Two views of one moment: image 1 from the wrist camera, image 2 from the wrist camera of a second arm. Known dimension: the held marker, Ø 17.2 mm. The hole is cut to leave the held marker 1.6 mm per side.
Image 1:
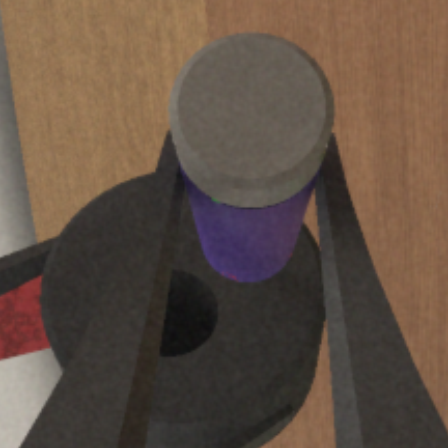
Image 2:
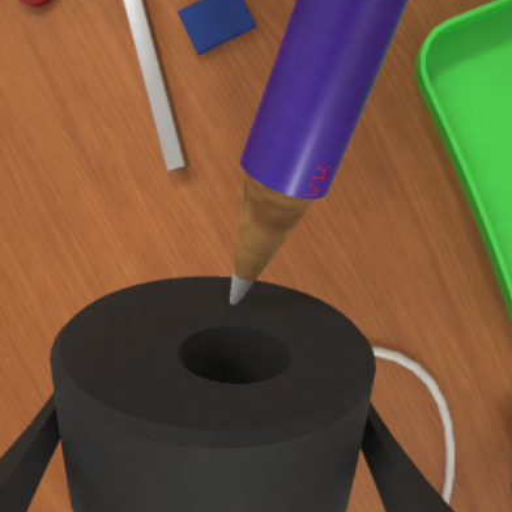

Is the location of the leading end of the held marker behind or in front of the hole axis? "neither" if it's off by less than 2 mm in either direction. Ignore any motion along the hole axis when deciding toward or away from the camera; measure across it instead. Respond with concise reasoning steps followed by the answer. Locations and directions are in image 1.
Image 1: leading end at (247, 260), hole at (169, 312)
Image 2: leading end at (233, 302), hole at (234, 352)
Let g be the gap along the axis, d the offset away from image 1's camera, and s the offset to the right in image 1
s ≈ 17.1 mm
In image 1 it looks 8.4 mm out along the axis: 0.42 g + 0.9 d - 0.09 s = 8.4
In image 2 it looks 10.6 mm out along the axis: 0.86 g + 0.25 d + 0.43 s = 10.6
Solving: g = 0.7 mm, d = 10.7 mm
Answer: Behind

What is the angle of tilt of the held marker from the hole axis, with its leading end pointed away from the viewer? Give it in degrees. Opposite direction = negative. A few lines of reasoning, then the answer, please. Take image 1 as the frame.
If it were straight, the held marker would be seen about 28° from end-on
It's seen about 8° from end-on
Its rear end leans 28 - 8 = 20° toward the viewer, so its leading end points away from the viewer
Answer: 20

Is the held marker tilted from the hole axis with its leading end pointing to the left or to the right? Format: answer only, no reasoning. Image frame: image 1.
Right

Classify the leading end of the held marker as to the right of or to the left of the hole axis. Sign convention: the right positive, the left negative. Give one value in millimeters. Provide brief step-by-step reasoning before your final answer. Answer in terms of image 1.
Leading end at (247, 260), hole at (169, 312)
Gap along the axis ≈ 0.4 mm
Pushed straight in, it lands at (247, 261)
Its miss has a component of 81.6 px to the right
Scale that way ≈ 4.77 px/mm
Offset = 81.6 / 4.77 = 17.1 mm
Answer: 17.1
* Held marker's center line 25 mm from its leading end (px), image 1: (248, 241)
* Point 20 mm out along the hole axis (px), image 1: (162, 269)
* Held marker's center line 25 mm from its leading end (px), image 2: (273, 201)
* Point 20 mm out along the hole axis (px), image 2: (239, 247)
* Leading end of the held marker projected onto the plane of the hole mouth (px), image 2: (233, 304)

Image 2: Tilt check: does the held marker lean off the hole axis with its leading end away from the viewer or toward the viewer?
Away

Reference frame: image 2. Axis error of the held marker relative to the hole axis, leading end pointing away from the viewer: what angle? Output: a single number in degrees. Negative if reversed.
12
